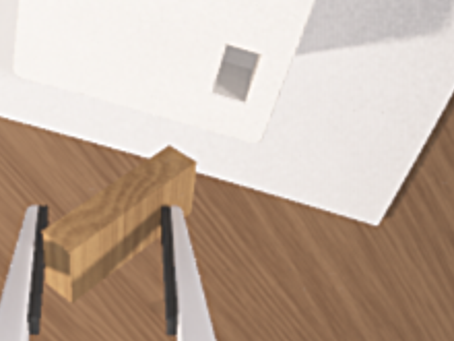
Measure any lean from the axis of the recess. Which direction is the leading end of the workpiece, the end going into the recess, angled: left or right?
right
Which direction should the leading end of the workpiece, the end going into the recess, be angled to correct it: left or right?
left
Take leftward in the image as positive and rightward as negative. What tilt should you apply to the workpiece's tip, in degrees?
30°
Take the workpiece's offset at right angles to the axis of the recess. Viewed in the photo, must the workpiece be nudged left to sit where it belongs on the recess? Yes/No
No
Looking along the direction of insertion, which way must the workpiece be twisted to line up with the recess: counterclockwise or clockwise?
clockwise
